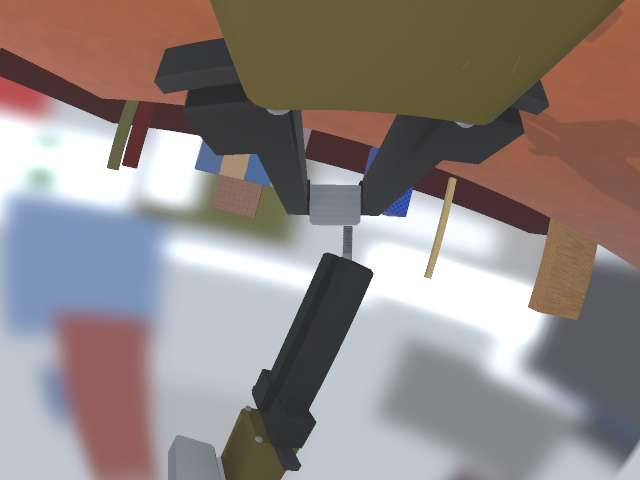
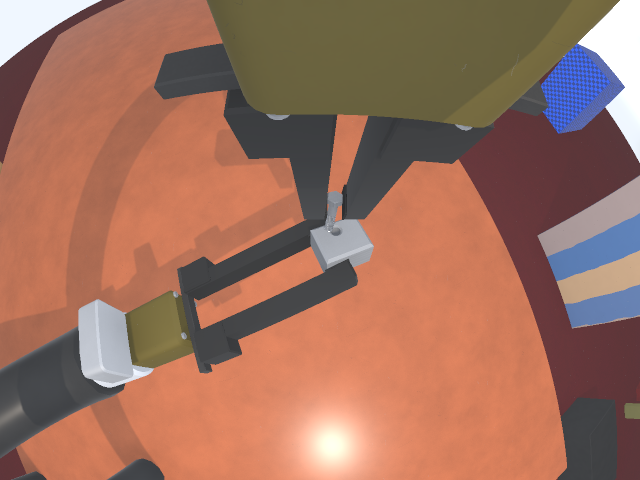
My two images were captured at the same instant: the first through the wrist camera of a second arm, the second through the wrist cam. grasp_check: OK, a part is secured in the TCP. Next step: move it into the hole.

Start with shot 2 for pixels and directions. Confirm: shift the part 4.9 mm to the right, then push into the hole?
No. Tilt the part's rear end 4.9° to the left and 3.2° toward the viewer, pivoting on its tip. Then make that move, and push it straight in.
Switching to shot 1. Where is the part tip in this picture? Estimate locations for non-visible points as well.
(348, 226)
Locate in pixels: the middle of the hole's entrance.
(343, 224)
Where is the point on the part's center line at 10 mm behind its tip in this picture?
(347, 242)
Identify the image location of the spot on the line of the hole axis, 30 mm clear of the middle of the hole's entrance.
(342, 272)
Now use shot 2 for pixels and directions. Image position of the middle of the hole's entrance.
(335, 230)
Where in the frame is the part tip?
(328, 228)
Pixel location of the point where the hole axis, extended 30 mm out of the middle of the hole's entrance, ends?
(338, 201)
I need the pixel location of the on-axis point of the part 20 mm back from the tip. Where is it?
(332, 209)
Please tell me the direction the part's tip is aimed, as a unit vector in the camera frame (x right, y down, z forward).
[-0.10, 0.57, 0.81]
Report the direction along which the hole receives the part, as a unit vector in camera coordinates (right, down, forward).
[-0.01, 0.54, 0.84]
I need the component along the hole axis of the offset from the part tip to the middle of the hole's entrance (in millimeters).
1.1
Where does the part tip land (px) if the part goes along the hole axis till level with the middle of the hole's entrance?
(328, 229)
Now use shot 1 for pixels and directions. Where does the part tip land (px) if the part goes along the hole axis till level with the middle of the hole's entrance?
(348, 224)
